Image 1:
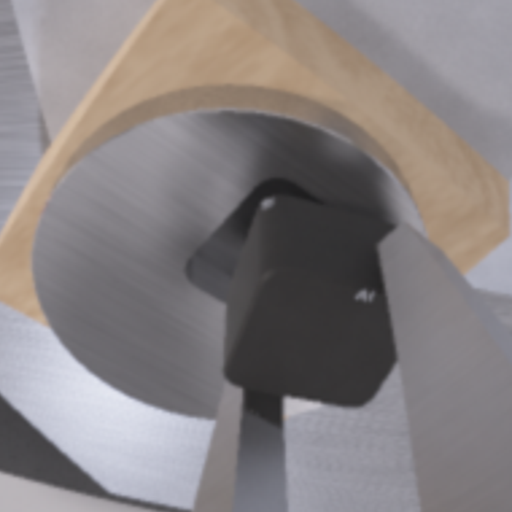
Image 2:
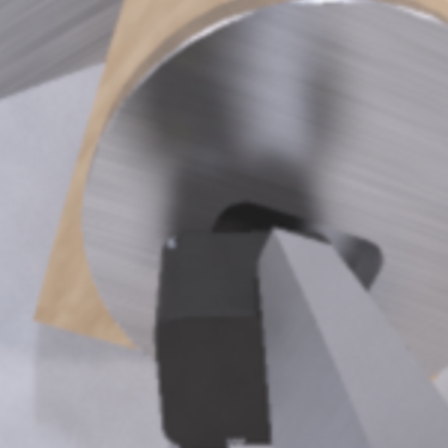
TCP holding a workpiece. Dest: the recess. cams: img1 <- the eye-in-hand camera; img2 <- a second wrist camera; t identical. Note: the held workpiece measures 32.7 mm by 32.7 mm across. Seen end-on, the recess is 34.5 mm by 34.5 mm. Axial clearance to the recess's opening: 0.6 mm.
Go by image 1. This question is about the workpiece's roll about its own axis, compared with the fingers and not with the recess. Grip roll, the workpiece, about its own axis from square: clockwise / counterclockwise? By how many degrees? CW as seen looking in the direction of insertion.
21.1° counterclockwise
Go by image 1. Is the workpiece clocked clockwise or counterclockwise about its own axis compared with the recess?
Counterclockwise
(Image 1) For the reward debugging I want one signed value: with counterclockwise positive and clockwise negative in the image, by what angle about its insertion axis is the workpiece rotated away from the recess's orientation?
21.1°
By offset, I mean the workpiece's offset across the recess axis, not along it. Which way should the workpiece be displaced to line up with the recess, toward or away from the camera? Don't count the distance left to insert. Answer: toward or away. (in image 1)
toward
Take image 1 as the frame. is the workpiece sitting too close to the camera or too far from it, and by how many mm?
too far from the camera, 1 mm
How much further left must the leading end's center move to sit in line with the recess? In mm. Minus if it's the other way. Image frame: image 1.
+6
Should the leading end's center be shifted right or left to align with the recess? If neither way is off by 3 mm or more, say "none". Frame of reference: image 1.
Left
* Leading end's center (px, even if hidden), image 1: [313, 267]
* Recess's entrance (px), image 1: [284, 264]
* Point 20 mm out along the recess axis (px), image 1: [288, 327]
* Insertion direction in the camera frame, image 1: [0.01, -0.61, 0.80]
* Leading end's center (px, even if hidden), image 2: [246, 300]
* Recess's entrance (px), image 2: [277, 292]
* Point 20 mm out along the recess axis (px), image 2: [286, 359]
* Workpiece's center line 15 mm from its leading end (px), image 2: [250, 350]
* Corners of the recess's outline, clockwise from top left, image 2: [226, 194], [393, 248], [319, 373], [168, 333]
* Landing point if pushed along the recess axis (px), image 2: [246, 298]
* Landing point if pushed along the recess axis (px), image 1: [313, 265]
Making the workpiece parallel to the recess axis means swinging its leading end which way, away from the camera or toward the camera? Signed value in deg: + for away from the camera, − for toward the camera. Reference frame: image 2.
0.0
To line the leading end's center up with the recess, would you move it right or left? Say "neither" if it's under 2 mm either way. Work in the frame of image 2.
Right
